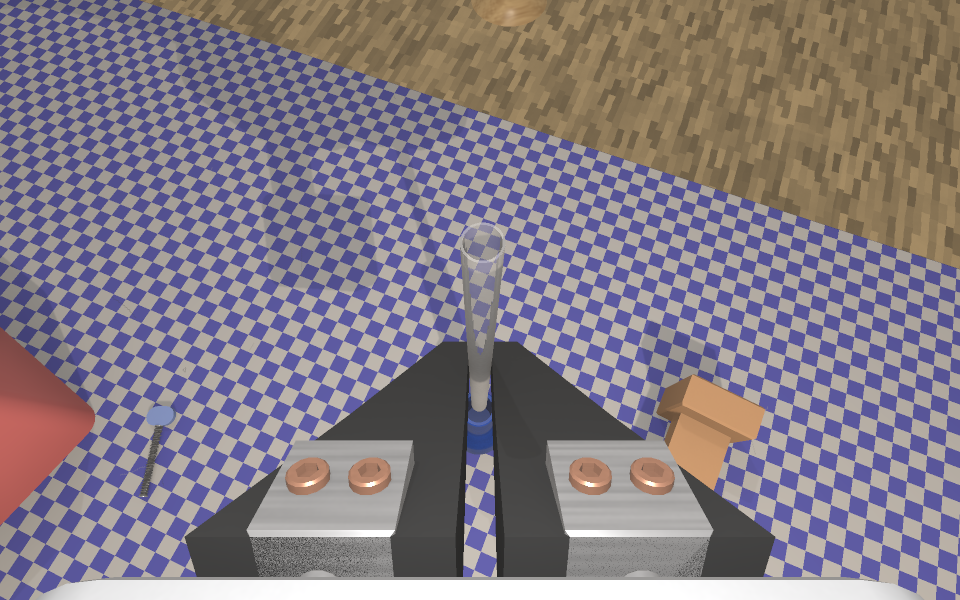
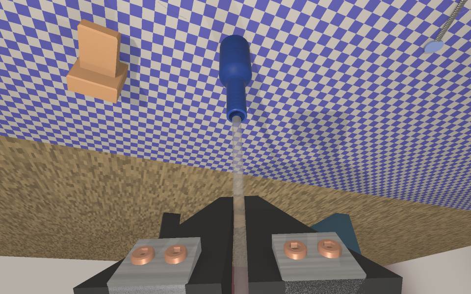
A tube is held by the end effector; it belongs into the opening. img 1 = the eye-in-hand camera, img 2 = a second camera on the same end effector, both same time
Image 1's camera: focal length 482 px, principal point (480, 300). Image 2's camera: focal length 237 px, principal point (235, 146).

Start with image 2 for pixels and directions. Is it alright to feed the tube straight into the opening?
Yes. It's lined up and straight, so slide it straight in.
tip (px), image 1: (479, 403)
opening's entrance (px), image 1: (478, 408)
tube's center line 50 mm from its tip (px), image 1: (479, 374)
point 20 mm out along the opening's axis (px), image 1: (478, 399)
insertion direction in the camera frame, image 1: [0.00, 0.36, 0.93]
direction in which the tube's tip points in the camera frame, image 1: [0.00, 0.36, 0.93]
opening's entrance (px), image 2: (236, 116)
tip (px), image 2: (236, 118)
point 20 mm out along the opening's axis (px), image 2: (237, 141)
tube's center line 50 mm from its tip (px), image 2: (238, 190)
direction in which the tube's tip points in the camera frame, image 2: [-0.02, -0.80, 0.59]
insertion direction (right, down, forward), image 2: [-0.02, -0.80, 0.60]
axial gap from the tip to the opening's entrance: 0 mm
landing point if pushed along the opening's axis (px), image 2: (236, 118)
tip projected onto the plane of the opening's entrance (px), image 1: (479, 403)
